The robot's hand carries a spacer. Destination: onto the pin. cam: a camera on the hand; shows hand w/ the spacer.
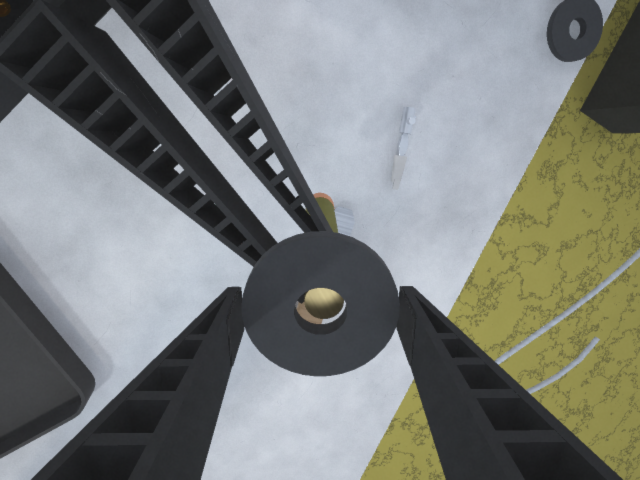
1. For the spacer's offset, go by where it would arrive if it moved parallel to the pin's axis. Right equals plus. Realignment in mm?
1.1 mm
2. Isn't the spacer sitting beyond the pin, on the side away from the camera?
No
